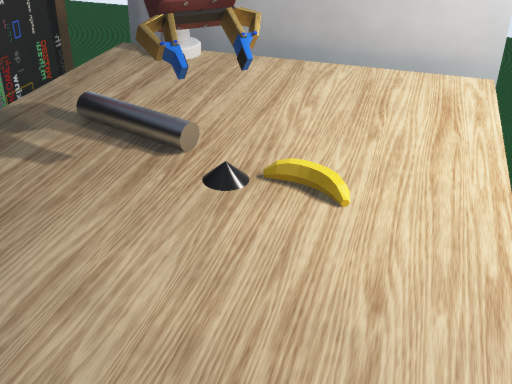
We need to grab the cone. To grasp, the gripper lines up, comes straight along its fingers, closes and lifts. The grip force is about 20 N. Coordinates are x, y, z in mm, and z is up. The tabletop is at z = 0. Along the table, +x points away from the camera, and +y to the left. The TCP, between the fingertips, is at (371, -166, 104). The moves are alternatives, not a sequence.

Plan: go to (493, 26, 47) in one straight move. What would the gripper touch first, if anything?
Nothing

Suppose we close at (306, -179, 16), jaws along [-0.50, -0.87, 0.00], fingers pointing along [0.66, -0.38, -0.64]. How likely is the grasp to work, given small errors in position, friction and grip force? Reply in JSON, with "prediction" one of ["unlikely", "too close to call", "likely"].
{"prediction": "unlikely"}

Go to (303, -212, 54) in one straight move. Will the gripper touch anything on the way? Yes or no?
No

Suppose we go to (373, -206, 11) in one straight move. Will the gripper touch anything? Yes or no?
Yes
